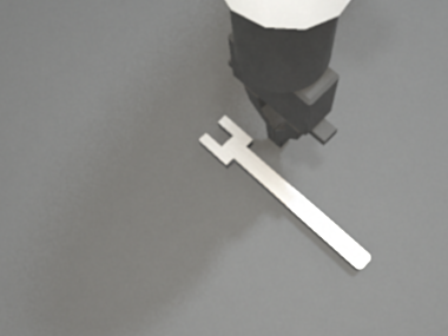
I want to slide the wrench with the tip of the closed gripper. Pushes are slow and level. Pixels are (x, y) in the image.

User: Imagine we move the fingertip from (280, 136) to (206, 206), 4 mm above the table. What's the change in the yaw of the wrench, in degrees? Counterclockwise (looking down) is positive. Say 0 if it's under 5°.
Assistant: 39
